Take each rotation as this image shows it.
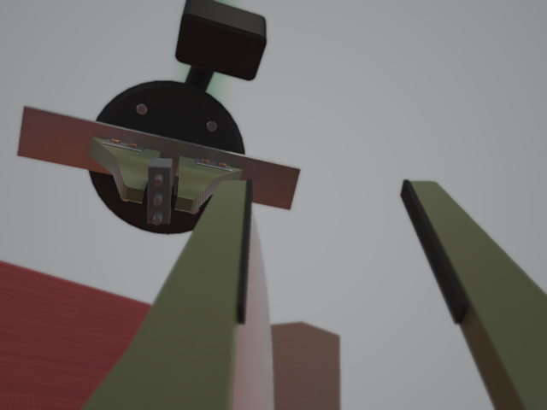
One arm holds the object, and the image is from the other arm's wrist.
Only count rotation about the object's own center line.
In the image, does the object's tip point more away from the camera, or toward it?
toward
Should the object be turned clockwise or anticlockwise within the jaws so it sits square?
clockwise
